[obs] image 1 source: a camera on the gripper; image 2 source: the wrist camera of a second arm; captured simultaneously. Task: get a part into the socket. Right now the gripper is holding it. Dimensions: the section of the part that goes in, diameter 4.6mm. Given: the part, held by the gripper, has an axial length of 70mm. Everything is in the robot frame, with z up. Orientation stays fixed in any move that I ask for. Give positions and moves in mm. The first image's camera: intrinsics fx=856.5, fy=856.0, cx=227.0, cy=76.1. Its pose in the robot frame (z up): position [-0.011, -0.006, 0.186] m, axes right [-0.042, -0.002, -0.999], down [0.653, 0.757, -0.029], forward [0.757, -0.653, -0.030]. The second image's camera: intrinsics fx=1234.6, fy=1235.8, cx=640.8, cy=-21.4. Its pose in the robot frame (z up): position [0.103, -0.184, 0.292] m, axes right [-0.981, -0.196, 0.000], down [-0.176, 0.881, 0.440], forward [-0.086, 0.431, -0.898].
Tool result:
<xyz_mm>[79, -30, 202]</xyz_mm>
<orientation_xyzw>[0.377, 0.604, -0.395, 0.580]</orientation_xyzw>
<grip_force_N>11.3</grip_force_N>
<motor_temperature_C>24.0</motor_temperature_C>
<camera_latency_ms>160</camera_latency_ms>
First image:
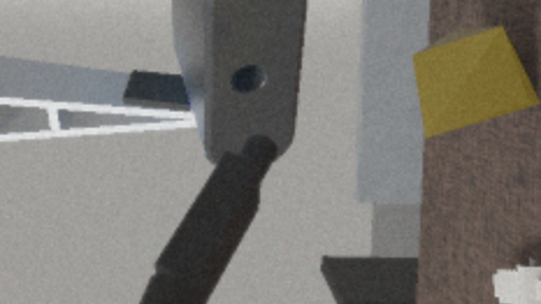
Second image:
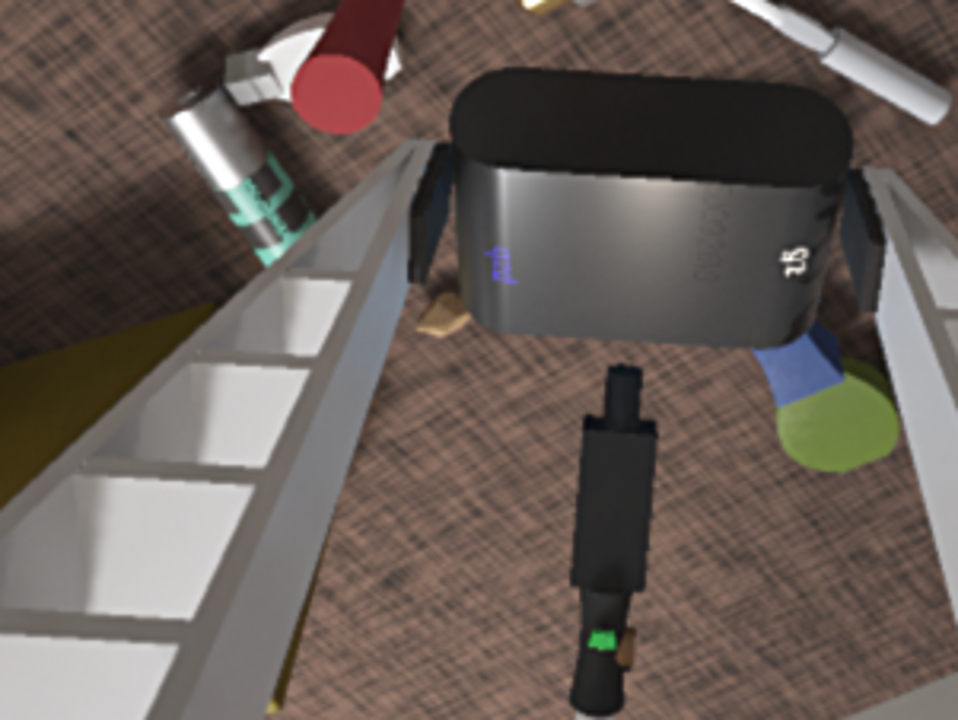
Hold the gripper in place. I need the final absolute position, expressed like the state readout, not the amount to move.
[79, -30, 202]
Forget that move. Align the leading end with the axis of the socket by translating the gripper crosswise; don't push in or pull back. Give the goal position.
[78, -30, 201]
